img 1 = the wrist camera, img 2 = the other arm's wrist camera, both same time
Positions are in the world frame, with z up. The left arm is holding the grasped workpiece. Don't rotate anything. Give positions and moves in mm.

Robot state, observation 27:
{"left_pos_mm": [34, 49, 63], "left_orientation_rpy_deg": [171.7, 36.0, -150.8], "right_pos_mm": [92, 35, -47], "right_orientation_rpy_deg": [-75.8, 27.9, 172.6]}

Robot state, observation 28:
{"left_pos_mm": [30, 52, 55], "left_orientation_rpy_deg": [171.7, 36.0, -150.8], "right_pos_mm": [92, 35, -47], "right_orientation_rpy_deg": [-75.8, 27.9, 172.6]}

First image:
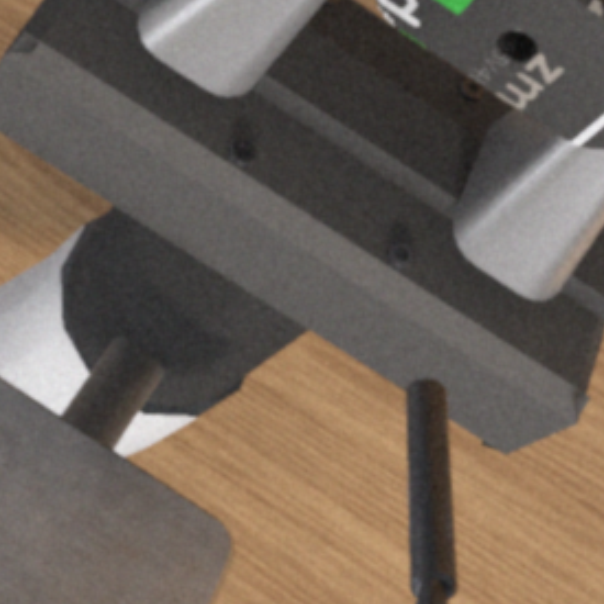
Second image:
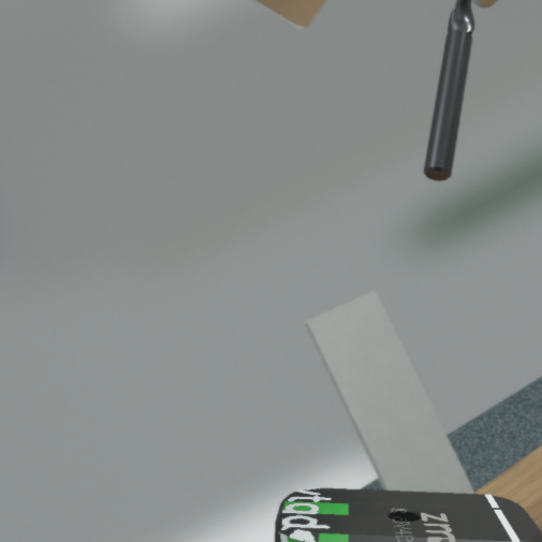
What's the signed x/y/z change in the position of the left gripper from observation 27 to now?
[-4, 3, -8]

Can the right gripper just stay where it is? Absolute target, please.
[92, 35, -47]
